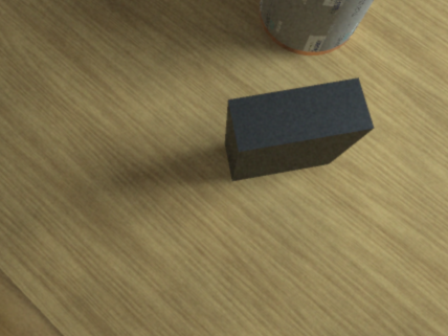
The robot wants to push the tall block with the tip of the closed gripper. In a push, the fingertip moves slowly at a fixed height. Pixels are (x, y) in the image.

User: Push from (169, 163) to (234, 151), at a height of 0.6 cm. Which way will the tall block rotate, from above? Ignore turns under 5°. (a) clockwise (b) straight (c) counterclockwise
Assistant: b
